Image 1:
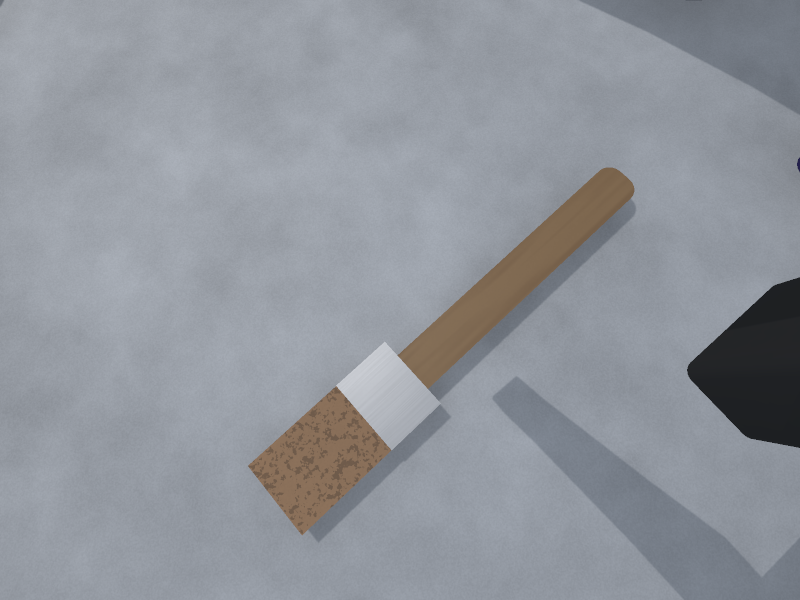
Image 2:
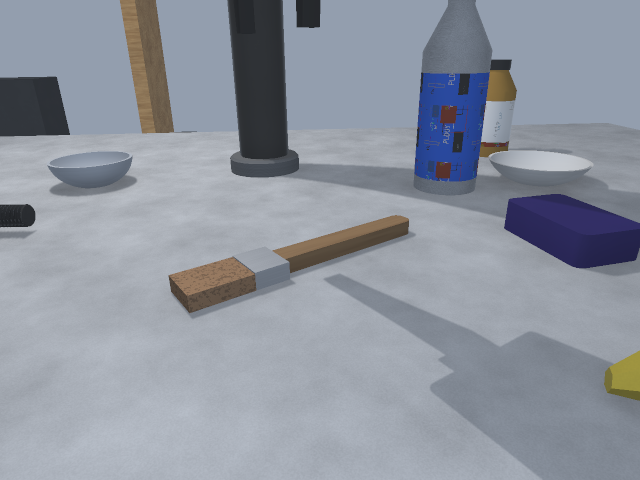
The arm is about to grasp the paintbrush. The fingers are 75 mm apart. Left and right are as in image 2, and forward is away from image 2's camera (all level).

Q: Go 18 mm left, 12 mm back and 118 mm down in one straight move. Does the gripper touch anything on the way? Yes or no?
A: No
